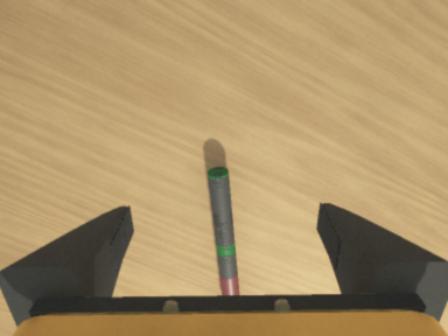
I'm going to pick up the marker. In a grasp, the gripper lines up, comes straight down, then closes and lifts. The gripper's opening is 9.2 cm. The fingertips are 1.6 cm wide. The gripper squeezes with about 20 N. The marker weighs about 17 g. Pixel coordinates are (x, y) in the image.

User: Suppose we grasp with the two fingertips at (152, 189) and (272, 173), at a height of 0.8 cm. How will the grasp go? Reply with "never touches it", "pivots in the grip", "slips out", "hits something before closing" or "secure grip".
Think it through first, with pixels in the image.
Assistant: Way in: clear.
The fingers overlap it by 0.8 cm from their tips.
Width at the pads: 1.5 cm
Once gripped, the pads press on it head-on.
Weight: about 17 g
Center of mass: (225, 245), 6.4 cm horizontally from the middle of where it's gripped
The pads can hold that.
Answer: secure grip
